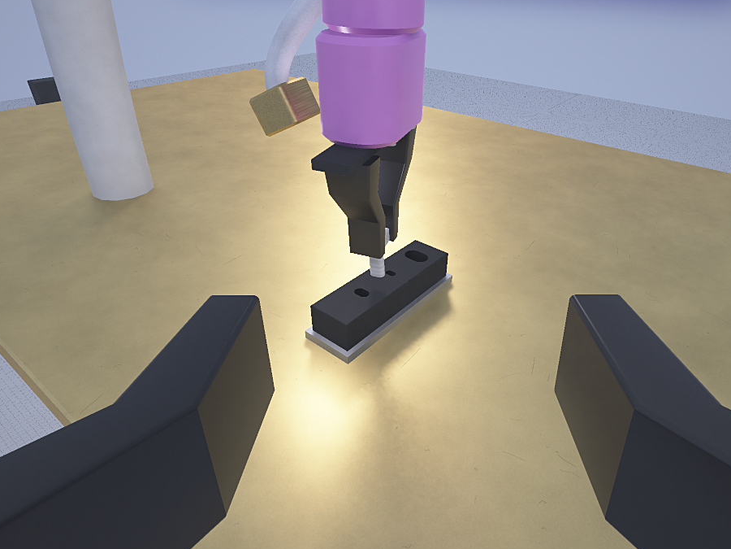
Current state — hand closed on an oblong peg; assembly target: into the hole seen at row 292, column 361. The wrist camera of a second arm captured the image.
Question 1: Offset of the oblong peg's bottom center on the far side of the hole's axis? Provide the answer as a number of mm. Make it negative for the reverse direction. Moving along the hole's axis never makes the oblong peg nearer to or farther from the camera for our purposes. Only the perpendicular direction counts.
11
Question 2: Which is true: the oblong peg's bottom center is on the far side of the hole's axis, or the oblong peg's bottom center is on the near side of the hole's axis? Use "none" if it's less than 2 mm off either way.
Far side
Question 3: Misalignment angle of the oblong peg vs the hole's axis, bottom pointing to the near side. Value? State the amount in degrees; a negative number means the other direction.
-4
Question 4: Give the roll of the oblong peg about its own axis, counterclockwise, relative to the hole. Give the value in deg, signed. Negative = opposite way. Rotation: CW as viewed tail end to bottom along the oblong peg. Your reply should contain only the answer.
19
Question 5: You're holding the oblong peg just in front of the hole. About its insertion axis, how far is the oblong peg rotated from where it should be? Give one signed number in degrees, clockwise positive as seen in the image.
-19°
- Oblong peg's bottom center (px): [377, 273]
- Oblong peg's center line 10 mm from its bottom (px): [376, 262]
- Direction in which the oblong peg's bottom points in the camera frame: [0.03, 0.79, 0.61]
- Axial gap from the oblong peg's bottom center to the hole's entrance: 8 mm
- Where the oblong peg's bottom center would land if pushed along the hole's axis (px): [377, 283]
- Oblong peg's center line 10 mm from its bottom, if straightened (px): [377, 261]
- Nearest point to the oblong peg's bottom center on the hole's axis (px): [361, 282]
